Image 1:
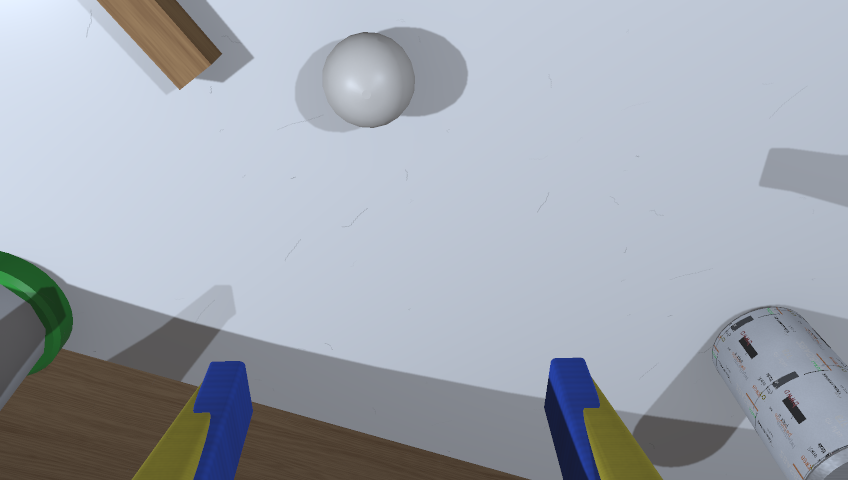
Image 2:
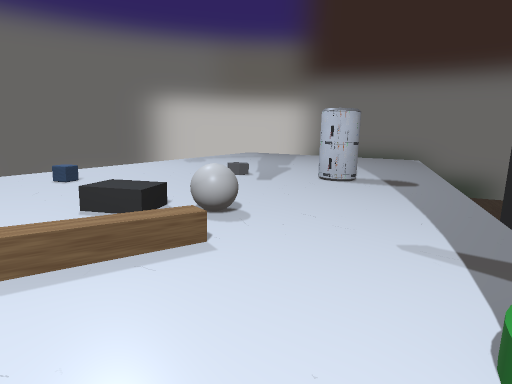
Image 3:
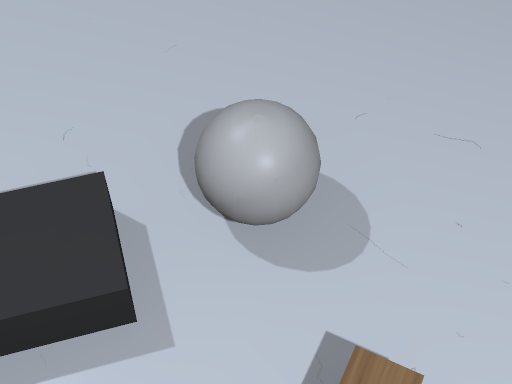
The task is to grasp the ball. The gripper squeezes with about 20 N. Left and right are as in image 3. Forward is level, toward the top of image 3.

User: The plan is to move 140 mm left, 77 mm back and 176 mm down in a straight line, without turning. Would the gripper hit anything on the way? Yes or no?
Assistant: No
